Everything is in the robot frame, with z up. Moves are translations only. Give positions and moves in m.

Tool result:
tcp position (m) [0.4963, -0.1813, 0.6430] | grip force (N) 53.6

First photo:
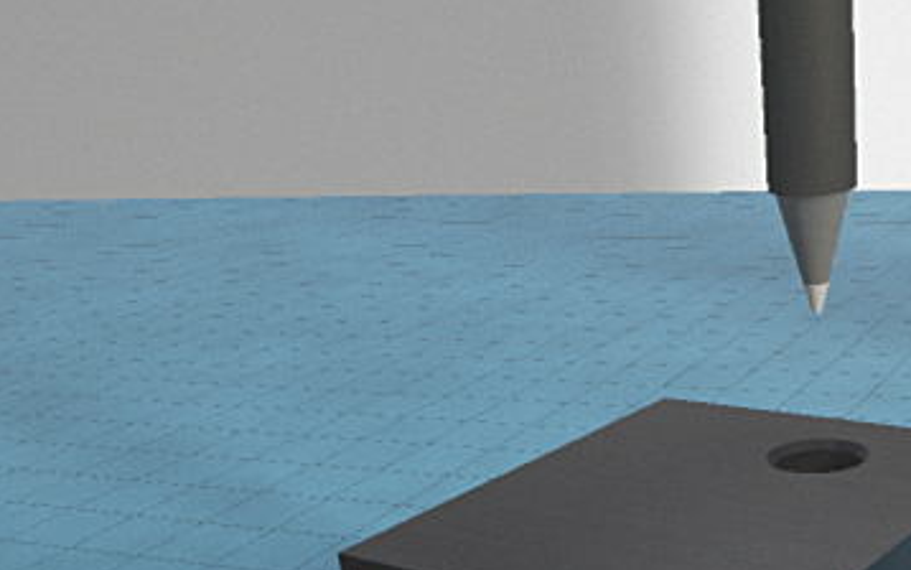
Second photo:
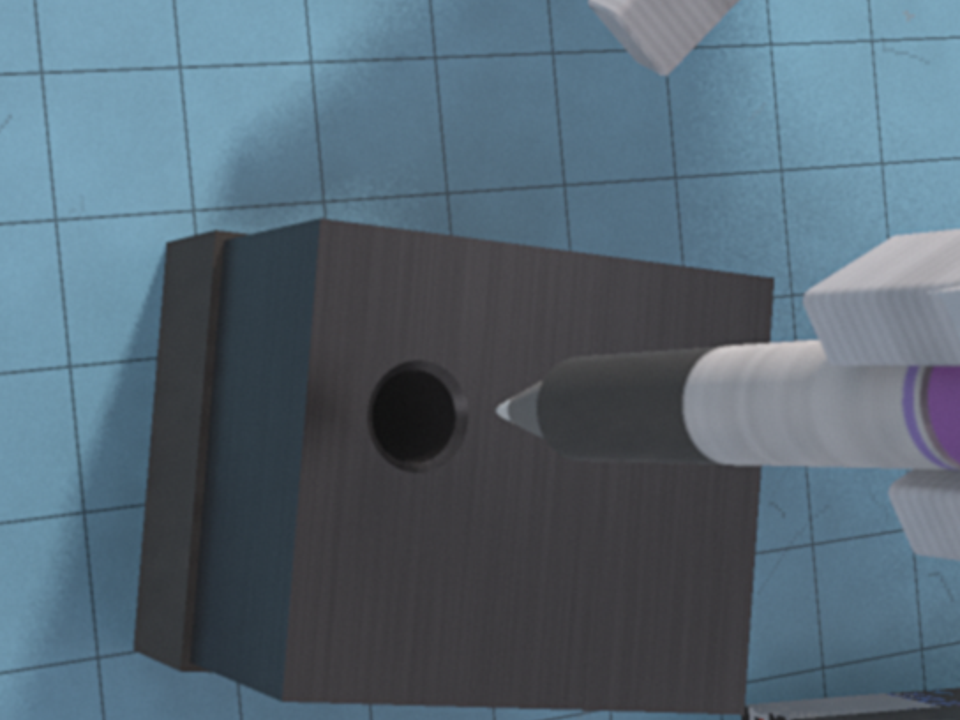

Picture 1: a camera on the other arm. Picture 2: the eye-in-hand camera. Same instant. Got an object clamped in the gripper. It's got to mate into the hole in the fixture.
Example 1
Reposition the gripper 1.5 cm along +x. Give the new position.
[0.5113, -0.1813, 0.6430]
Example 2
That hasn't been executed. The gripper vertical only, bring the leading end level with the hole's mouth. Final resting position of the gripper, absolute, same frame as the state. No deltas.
[0.4963, -0.1813, 0.6206]
